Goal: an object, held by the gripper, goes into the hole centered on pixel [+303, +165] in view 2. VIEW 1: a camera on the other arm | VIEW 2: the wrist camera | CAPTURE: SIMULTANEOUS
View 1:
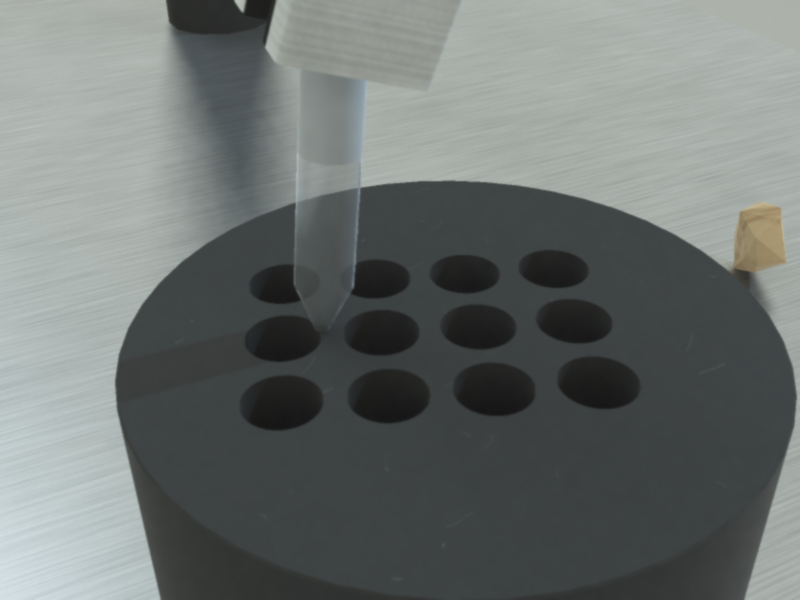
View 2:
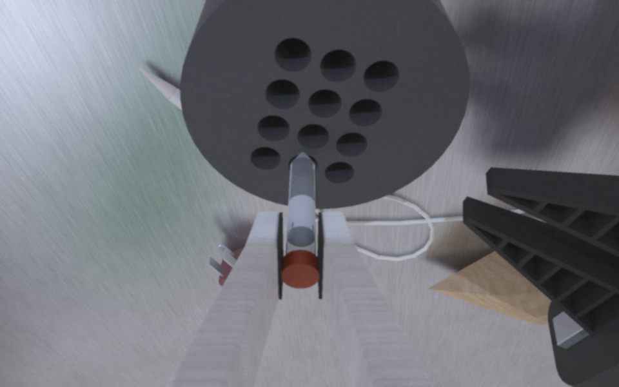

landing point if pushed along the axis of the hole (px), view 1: [321, 329]
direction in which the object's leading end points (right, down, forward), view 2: [0.00, -0.64, 0.77]

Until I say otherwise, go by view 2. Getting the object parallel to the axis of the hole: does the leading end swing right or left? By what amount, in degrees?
left, 0.7 degrees
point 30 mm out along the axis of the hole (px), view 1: [267, 180]

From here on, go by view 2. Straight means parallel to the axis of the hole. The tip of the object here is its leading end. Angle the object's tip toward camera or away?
toward

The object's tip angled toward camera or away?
away

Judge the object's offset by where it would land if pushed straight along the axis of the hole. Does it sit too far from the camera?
No.

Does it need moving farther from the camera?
Yes.
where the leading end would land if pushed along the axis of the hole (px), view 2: [302, 154]
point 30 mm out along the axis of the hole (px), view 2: [303, 217]
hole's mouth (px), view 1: [283, 337]
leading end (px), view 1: [321, 328]
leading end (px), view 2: [302, 154]
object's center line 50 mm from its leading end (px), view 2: [301, 238]
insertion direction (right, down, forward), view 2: [-0.01, -0.72, 0.70]

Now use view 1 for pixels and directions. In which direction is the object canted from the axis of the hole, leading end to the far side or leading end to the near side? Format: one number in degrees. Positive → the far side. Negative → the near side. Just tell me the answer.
-1.9

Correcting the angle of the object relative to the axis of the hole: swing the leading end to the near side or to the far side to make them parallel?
far side

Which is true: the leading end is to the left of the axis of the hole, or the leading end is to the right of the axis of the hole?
right

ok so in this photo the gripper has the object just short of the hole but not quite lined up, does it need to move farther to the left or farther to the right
farther to the left
